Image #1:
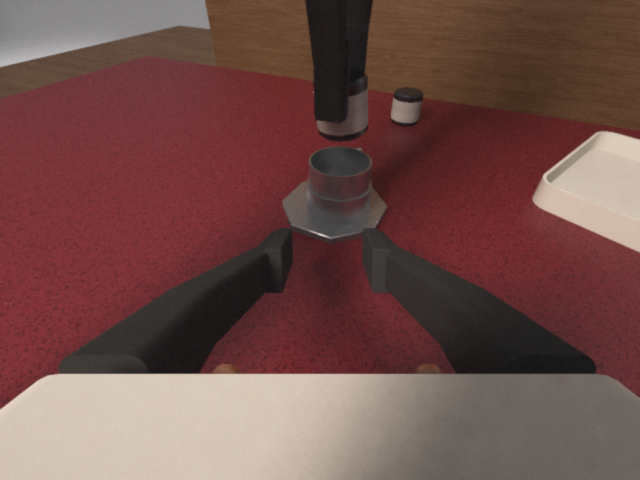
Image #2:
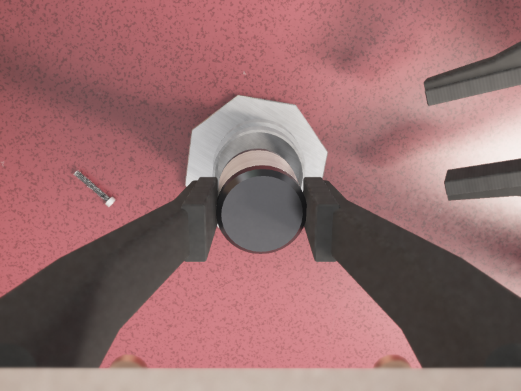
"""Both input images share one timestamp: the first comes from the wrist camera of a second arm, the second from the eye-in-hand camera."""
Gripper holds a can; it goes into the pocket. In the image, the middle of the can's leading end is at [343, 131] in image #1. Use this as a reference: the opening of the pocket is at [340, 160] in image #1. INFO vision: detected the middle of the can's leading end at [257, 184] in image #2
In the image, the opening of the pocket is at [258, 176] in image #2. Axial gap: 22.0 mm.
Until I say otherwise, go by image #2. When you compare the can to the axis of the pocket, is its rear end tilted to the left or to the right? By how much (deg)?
right, 3 degrees
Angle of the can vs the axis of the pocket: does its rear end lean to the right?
yes
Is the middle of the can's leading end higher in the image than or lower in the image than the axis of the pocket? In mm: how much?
higher, 1 mm
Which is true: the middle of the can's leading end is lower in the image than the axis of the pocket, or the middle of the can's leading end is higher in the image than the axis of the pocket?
higher
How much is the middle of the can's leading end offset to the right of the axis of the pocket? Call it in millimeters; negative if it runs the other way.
-1
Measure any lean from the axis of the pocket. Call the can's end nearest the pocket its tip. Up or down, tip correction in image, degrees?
Down 5°
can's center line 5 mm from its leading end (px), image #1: [342, 124]
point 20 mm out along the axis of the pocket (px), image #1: [341, 134]
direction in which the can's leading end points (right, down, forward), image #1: [0.09, 0.72, 0.69]
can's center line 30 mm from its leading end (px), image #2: [261, 209]
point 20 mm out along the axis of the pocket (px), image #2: [258, 185]
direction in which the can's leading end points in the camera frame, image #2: [-0.06, -0.33, 0.94]
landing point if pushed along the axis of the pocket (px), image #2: [257, 174]
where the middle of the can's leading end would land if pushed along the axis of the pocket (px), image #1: [341, 160]
